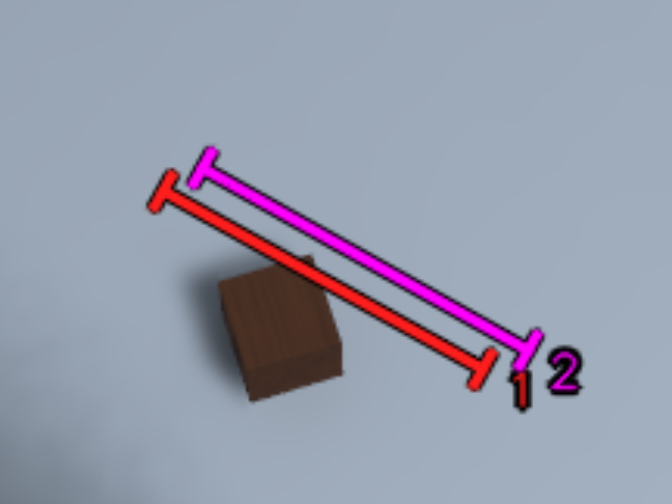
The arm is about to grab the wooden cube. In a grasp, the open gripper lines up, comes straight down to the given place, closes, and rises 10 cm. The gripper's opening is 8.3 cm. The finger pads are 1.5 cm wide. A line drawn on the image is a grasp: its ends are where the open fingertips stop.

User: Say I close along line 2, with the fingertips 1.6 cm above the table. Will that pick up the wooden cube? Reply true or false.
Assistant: false
